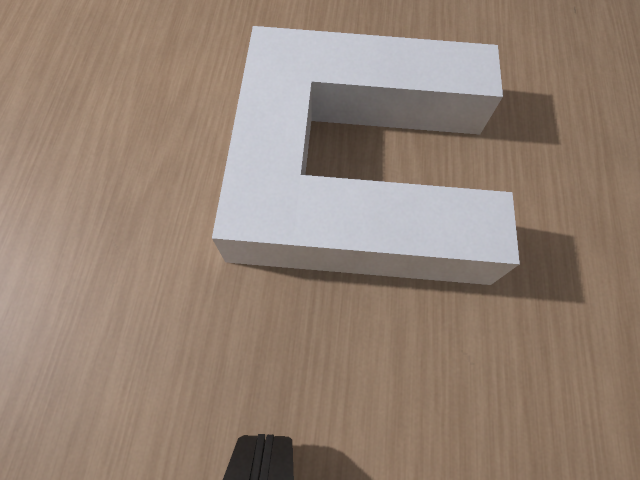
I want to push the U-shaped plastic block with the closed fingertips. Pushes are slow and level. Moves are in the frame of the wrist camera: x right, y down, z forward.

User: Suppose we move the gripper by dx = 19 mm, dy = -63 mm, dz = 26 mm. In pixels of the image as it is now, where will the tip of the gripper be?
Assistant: (341, 188)

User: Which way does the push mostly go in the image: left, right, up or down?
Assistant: up

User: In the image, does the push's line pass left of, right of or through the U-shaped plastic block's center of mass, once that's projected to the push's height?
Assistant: Through it

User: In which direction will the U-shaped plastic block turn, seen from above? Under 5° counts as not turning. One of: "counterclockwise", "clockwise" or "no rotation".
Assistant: no rotation
